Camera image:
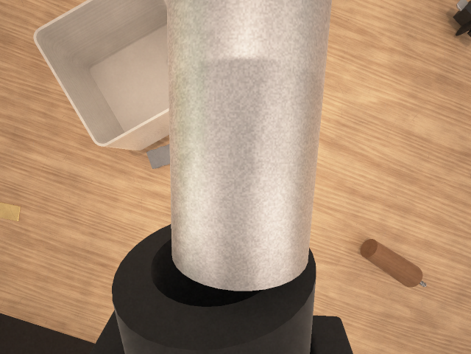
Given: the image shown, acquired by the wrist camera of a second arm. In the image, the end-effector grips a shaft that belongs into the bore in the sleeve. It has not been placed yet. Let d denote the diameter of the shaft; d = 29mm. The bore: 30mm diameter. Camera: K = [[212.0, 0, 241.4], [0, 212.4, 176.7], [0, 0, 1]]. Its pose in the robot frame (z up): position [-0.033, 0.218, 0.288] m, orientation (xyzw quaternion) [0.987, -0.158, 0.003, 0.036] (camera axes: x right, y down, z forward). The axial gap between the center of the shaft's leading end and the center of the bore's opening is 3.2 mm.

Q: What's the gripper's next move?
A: Swing the shaft's rear end 4.1 deg left and 6.0 deg toward the camera, pivoting on its leading end. Shift the shaft 5.1 mm left and 2.7 mm away from the camera. Then guide it straight in.

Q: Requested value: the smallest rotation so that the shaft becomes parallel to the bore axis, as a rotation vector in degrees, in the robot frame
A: [6, -2, 4]

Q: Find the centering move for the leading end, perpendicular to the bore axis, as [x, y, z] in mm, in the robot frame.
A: [-4.9, 1.9, -2.3]

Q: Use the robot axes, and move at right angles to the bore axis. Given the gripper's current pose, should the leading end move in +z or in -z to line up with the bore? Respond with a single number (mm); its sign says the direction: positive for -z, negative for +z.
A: 2.3

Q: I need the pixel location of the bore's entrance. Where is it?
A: (218, 252)

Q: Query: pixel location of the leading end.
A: (240, 245)

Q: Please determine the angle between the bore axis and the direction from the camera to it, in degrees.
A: 55.2

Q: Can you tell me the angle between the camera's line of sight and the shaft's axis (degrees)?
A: 62.7

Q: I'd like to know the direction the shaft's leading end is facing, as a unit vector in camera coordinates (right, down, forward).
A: [-0.03, 0.99, 0.16]

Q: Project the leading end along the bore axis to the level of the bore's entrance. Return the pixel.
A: (240, 258)

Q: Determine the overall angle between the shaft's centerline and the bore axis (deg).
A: 7.3
